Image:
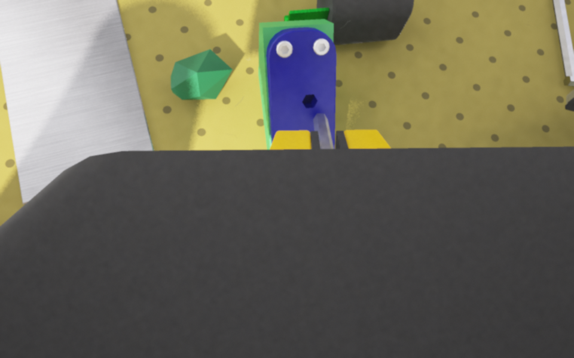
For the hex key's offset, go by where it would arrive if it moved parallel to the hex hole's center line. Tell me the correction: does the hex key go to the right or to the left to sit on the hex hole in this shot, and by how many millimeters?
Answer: To the left, 3.5 millimeters
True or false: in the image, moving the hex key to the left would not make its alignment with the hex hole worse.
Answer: True
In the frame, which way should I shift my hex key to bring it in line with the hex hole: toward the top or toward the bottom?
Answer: top
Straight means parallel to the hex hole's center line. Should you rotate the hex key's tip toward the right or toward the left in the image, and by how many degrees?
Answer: Toward the left, 9°
